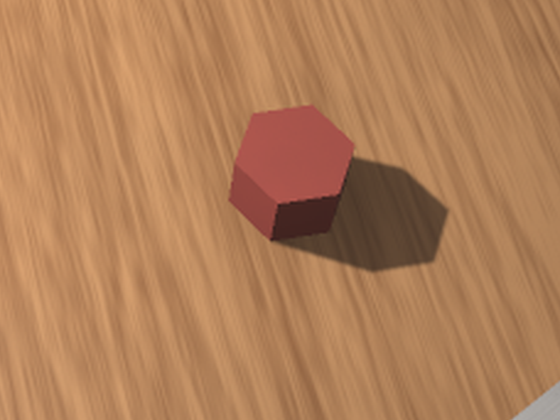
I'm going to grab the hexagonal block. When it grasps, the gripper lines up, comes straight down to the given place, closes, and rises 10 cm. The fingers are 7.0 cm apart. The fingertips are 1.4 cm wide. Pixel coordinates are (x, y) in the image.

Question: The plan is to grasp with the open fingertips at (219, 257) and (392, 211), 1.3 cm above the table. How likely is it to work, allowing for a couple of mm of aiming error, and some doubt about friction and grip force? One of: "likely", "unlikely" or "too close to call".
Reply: too close to call
